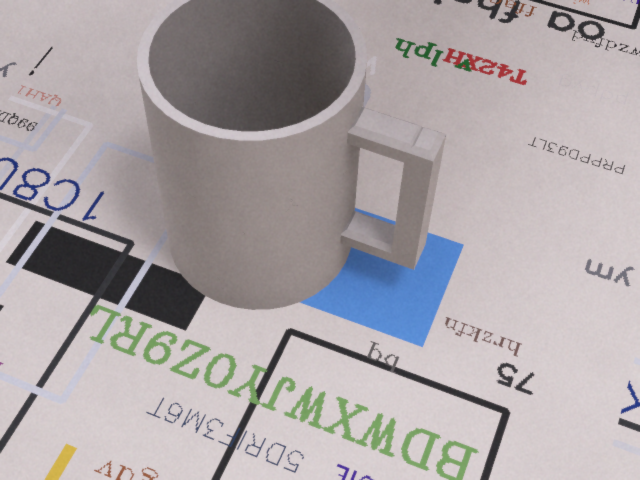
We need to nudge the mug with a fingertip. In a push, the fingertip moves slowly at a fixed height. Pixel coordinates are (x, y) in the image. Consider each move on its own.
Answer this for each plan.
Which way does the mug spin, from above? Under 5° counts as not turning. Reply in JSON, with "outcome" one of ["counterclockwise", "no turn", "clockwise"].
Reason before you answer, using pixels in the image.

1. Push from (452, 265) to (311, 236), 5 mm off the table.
Center of mass: (274, 168)
The line of the push goes through the center of mass.
That leaves almost no lever to turn it.
Answer: {"outcome": "no turn"}

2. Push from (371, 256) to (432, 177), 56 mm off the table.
Center of mass: (274, 168)
Looking along the push, its line passes 52 mm right of the center of mass.
Pushing on the right turns it counterclockwise.
Answer: {"outcome": "counterclockwise"}

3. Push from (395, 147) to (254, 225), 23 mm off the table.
Center of mass: (274, 168)
Looking along the push, its line passes 6 mm left of the center of mass.
Pushing on the left turns it clockwise.
Answer: {"outcome": "clockwise"}

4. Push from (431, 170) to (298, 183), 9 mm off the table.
Center of mass: (274, 168)
Looking along the push, its line passes 18 mm right of the center of mass.
Pushing on the right turns it counterclockwise.
Answer: {"outcome": "counterclockwise"}

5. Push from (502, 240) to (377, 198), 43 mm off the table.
Center of mass: (274, 168)
The line of the push goes through the center of mass.
That leaves almost no lever to turn it.
Answer: {"outcome": "no turn"}

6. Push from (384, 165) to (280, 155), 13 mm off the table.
Center of mass: (274, 168)
Looking along the push, its line passes 30 mm right of the center of mass.
Pushing on the right turns it counterclockwise.
Answer: {"outcome": "counterclockwise"}
